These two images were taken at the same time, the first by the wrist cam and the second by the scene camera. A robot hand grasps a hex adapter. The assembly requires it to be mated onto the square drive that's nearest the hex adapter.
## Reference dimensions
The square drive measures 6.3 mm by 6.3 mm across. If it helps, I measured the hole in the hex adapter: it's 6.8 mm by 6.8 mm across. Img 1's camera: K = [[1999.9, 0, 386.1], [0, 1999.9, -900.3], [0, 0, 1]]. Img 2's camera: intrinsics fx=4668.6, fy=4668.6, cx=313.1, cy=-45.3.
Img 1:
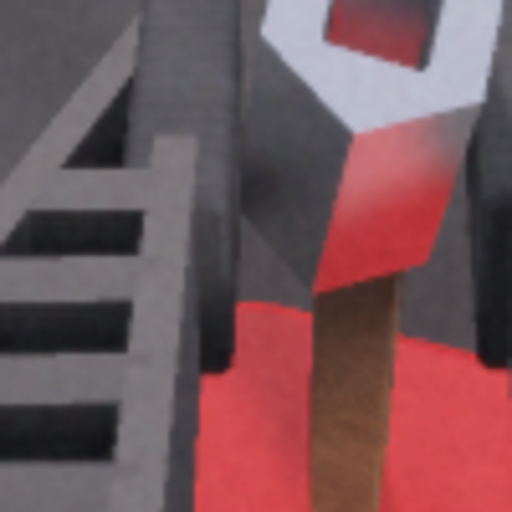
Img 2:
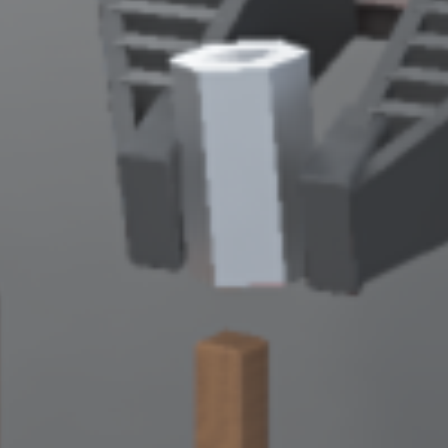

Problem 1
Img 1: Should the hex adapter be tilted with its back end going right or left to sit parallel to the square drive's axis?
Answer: Left
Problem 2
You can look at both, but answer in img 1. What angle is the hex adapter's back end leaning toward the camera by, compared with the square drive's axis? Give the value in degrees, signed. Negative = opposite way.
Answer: 0.5
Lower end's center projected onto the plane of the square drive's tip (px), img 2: (255, 333)
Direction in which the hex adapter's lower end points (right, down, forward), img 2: [0.07, 0.98, 0.18]
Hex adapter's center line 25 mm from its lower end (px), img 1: (385, 7)
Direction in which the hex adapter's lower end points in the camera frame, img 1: [-0.12, 0.75, 0.65]
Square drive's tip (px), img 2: (231, 339)
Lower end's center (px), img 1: (342, 174)
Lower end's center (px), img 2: (255, 272)
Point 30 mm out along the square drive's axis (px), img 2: (232, 86)
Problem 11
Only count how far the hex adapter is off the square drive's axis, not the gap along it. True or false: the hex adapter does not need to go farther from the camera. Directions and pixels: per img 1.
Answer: False
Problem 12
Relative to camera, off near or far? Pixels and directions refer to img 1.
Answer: Near
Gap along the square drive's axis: 7.3 mm
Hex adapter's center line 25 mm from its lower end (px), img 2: (239, 59)
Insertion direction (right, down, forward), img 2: [-0.01, 0.97, 0.23]
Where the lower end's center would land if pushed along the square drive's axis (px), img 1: (340, 217)
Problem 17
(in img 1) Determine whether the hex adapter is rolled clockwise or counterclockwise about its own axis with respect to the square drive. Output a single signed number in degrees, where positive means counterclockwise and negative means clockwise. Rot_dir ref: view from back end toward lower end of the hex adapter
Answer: -2.0
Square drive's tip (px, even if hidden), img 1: (365, 173)
